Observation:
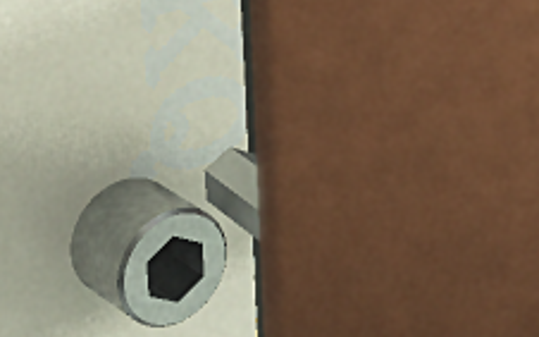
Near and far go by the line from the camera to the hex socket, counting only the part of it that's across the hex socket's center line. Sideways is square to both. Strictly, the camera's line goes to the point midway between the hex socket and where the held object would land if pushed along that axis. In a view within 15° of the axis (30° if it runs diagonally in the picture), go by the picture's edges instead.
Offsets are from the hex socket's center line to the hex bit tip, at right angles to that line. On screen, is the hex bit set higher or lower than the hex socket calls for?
higher
